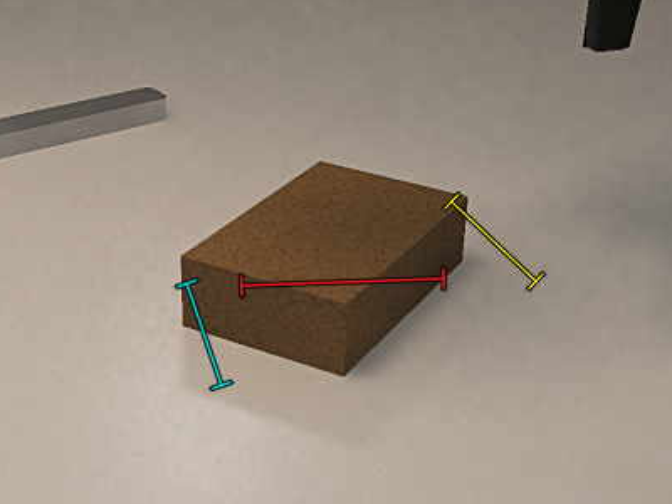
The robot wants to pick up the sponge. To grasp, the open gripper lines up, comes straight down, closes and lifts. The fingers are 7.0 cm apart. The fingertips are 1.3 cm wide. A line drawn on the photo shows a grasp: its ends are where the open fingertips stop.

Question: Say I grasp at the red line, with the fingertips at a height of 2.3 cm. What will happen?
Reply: A finger hits the sponge on the way in.
